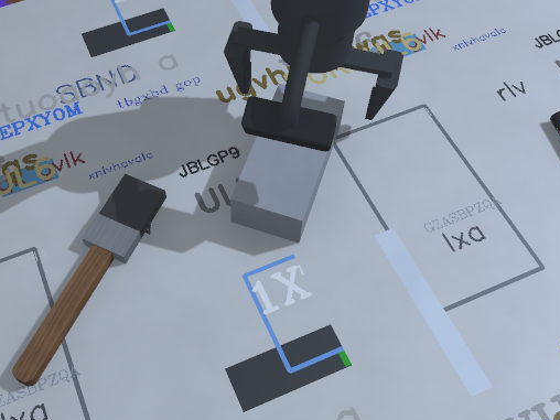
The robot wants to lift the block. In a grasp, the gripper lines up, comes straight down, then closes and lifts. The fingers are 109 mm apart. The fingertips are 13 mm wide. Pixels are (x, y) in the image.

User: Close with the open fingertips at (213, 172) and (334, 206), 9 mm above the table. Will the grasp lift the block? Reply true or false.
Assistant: true
